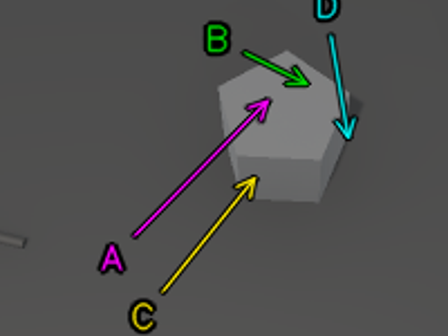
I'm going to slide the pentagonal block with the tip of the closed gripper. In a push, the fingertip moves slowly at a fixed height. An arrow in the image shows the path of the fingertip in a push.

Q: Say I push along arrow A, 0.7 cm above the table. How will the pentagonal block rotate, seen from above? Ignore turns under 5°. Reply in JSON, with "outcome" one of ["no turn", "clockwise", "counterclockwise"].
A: {"outcome": "clockwise"}
